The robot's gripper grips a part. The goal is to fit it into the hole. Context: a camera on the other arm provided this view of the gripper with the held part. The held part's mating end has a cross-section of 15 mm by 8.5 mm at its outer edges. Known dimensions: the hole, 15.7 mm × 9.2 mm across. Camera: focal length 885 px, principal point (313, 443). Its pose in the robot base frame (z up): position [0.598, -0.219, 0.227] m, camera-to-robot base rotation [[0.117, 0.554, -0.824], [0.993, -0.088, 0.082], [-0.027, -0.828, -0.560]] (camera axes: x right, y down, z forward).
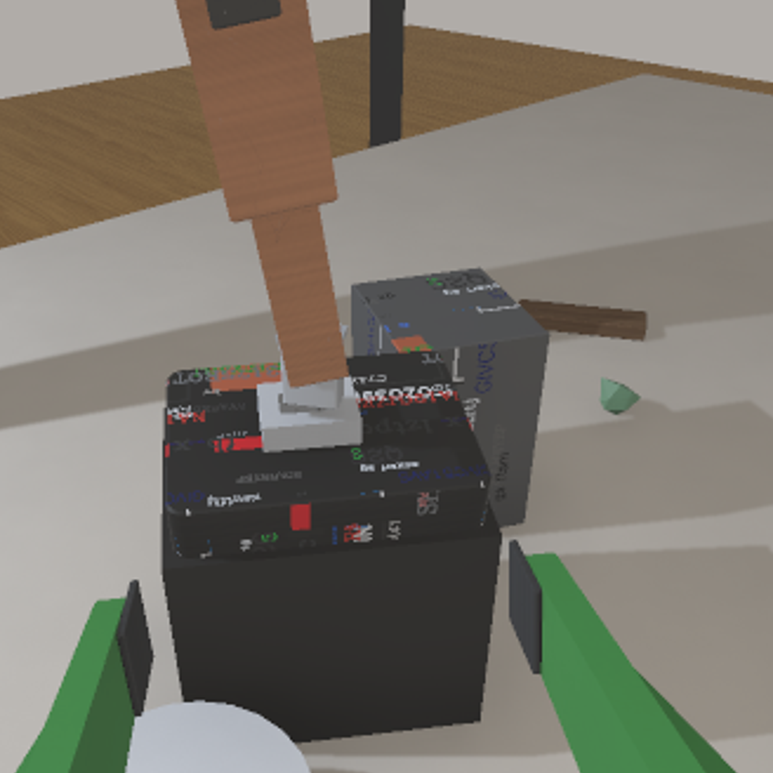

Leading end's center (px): (313, 398)
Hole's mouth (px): (307, 401)
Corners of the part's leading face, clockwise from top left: (290, 386), (345, 393), (337, 410), (282, 403)
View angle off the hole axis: 53°
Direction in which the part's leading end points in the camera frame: [0.03, 0.81, 0.59]
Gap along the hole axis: 4.1 mm
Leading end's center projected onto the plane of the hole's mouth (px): (314, 410)
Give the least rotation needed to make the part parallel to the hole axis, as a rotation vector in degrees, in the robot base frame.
[0, 4, 0]
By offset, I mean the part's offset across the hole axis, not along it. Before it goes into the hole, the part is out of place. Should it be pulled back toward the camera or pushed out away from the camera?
Pushed out
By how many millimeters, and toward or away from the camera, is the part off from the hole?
4.1 mm toward the camera.
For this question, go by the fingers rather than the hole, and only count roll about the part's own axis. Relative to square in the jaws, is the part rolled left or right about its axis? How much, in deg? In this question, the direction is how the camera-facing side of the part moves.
21° left
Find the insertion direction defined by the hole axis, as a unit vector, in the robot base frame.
[-0.10, 0.00, -0.99]
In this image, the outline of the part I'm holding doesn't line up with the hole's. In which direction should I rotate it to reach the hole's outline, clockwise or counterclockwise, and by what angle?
Counterclockwise, 21°.
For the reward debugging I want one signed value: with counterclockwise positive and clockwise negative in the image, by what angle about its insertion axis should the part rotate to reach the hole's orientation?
21°
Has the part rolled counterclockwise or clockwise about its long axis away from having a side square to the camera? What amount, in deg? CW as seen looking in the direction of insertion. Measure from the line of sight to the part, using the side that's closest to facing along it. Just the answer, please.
15° clockwise
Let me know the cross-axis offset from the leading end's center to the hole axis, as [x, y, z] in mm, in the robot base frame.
[-4.2, -1.2, 0.4]
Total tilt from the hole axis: 4°
